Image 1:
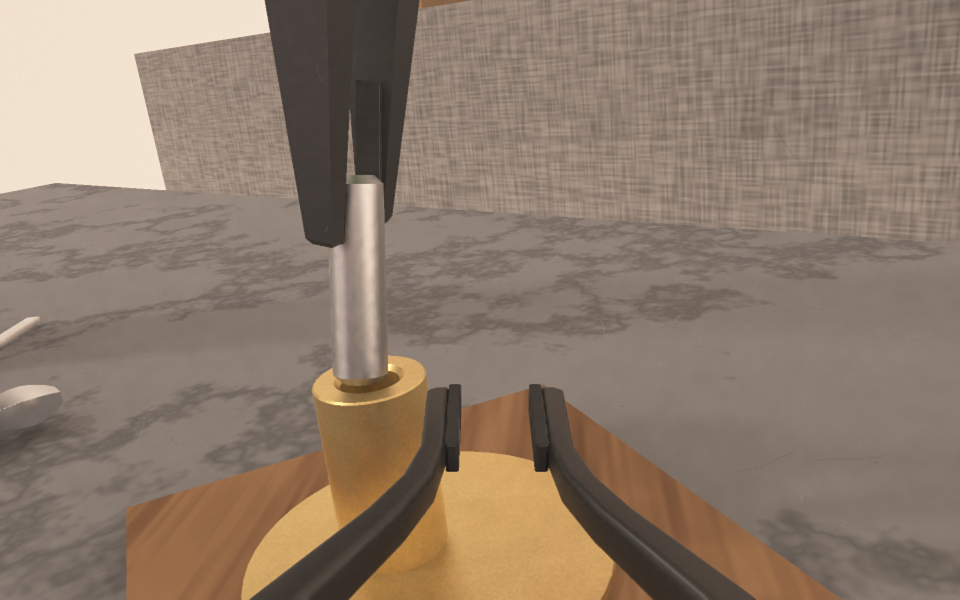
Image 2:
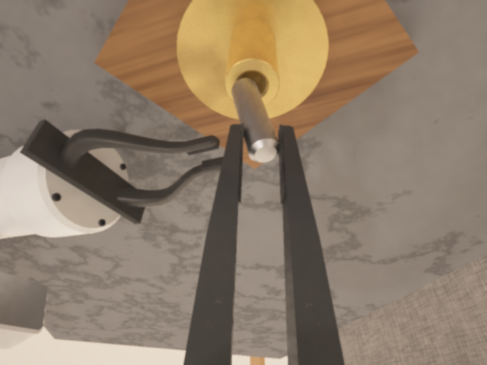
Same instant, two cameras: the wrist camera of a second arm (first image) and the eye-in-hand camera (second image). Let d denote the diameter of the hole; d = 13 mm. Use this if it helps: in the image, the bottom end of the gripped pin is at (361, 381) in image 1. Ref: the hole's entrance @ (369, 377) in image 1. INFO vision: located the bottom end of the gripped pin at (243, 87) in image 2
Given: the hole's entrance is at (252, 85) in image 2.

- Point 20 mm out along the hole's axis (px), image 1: (354, 290)
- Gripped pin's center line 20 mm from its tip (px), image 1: (358, 287)
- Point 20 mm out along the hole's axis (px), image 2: (251, 112)
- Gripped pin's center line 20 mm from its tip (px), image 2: (252, 115)
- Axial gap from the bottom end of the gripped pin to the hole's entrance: 1 mm
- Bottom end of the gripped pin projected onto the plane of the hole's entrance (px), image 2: (243, 86)
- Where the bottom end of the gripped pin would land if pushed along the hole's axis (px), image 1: (361, 385)

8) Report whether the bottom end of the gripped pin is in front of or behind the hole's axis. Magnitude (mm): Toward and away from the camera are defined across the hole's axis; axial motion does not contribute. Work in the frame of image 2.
1 mm behind

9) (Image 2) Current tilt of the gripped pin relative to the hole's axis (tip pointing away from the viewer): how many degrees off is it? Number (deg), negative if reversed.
0

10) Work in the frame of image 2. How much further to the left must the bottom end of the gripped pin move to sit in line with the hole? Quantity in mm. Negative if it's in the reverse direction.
-4

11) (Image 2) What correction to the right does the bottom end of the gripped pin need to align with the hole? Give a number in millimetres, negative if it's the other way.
4

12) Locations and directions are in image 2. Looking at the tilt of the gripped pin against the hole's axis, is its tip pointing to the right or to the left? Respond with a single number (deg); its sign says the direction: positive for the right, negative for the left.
-12

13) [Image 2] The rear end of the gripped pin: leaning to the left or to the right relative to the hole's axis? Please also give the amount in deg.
12° right
